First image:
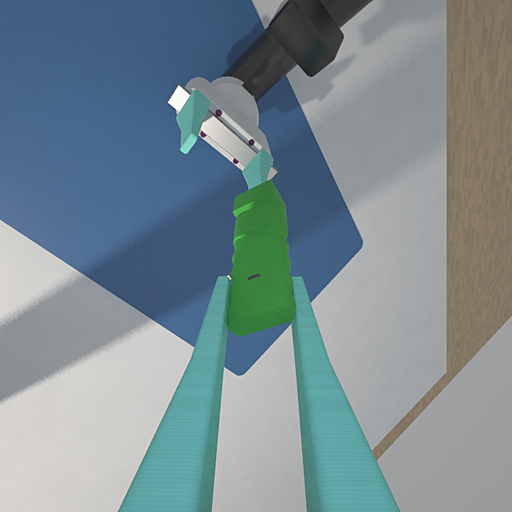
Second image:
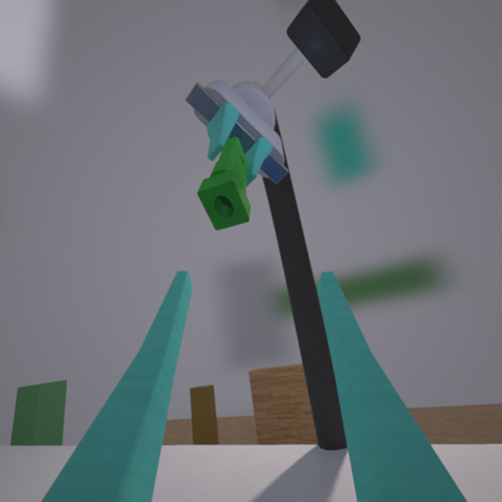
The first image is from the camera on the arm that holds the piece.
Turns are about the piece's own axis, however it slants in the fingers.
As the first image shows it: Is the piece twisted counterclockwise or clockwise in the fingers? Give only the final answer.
counterclockwise

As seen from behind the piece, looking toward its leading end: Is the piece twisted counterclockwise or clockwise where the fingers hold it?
counterclockwise

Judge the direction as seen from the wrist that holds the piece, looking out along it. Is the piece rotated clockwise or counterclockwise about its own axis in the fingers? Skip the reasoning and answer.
counterclockwise
